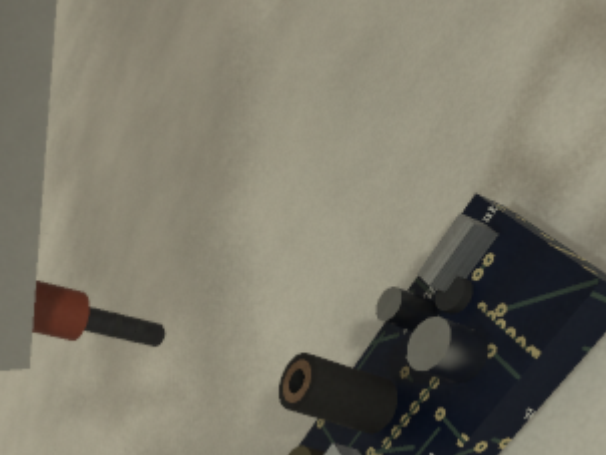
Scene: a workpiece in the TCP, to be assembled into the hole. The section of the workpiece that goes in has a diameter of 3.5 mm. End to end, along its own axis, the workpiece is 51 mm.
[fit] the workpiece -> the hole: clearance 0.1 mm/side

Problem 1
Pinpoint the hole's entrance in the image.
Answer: (296, 381)

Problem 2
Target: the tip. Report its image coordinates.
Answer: (160, 336)

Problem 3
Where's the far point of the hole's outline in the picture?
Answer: (290, 379)

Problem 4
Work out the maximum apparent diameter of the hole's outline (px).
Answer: 25

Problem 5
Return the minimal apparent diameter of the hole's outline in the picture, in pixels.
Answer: 14

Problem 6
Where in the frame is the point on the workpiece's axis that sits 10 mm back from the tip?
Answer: (102, 322)

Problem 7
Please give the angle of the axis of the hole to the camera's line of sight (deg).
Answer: 57

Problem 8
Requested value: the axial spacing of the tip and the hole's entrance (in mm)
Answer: 20.3

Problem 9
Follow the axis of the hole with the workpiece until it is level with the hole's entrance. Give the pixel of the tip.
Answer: (274, 371)

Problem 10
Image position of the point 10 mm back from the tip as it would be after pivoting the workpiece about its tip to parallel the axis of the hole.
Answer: (99, 317)

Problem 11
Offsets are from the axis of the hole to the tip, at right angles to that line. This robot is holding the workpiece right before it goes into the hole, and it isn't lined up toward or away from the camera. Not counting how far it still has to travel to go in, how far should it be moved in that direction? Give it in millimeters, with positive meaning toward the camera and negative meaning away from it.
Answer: +6.9 mm

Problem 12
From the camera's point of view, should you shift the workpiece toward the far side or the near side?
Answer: The near side

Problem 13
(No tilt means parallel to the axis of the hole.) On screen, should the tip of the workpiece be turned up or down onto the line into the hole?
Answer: down

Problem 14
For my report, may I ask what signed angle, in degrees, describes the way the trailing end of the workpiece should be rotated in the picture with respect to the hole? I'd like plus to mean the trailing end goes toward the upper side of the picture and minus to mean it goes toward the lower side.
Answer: +3°

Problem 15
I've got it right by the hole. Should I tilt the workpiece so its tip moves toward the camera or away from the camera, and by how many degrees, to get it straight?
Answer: Tip toward the camera, 8°

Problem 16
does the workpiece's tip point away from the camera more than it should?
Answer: yes
